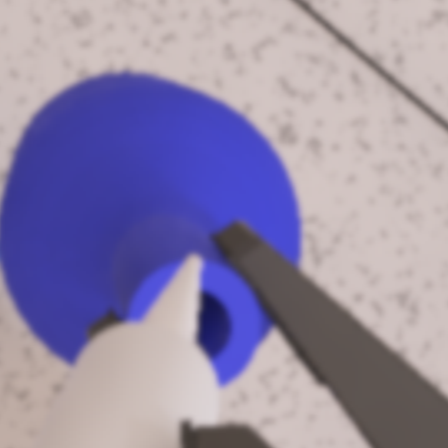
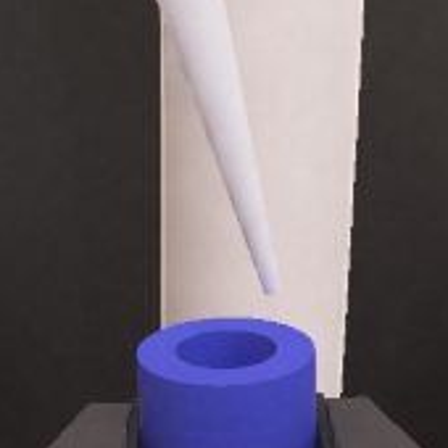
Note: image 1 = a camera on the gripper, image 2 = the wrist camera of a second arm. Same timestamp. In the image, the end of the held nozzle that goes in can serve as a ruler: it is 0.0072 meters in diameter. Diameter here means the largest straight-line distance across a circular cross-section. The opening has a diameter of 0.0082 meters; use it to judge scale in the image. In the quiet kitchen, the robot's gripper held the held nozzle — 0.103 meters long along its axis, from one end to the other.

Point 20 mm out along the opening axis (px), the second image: [217, 104]
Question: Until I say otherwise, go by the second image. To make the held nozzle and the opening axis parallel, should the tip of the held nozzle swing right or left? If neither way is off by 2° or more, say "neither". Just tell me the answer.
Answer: Left
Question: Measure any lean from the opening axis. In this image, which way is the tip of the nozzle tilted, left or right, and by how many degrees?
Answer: Right, 14 degrees
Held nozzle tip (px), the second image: [272, 292]
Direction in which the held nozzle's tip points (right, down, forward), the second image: [0.27, 0.95, 0.13]
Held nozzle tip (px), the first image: [193, 261]
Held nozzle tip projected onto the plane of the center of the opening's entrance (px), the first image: [191, 258]
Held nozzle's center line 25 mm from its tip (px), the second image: [193, 10]
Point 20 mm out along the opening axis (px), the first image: [215, 369]
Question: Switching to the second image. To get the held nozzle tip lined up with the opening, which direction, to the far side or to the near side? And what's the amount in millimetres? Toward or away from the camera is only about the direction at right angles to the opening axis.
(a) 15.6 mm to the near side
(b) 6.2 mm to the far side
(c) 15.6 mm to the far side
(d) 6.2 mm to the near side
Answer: d
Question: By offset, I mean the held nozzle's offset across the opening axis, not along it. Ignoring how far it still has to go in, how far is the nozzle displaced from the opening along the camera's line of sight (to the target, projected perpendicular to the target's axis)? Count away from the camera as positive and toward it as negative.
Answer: +6.2 mm
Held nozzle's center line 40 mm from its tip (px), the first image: [142, 399]
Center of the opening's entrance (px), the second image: [225, 348]
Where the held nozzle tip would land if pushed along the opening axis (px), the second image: [273, 320]
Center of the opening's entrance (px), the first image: [194, 326]
